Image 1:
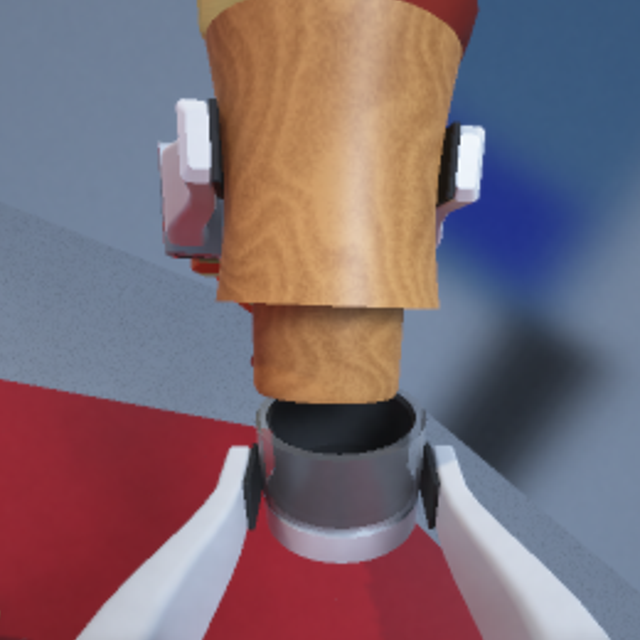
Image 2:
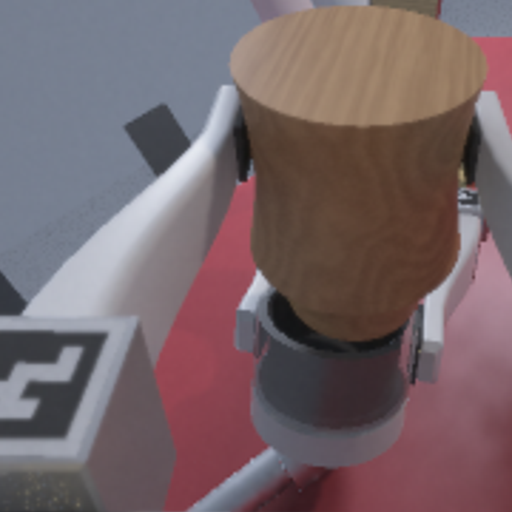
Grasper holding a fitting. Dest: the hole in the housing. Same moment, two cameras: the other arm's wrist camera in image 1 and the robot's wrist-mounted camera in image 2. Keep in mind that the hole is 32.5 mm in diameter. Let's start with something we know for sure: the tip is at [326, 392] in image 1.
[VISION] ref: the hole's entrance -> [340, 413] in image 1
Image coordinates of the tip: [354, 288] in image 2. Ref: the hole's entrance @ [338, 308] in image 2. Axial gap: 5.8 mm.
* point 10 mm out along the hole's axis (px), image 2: [342, 271]
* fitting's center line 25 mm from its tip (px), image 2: [356, 209]
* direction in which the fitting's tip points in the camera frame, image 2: [-0.03, 0.82, 0.57]
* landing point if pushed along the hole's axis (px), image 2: [352, 309]
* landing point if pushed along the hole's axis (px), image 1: [327, 414]
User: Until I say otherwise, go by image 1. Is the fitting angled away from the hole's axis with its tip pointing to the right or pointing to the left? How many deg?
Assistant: 2 degrees left
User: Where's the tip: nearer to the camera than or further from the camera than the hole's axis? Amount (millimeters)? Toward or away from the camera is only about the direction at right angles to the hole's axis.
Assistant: 0 mm
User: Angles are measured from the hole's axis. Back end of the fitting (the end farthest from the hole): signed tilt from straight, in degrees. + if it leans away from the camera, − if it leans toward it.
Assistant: 18°
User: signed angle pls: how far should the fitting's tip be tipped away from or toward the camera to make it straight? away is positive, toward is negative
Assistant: +18°
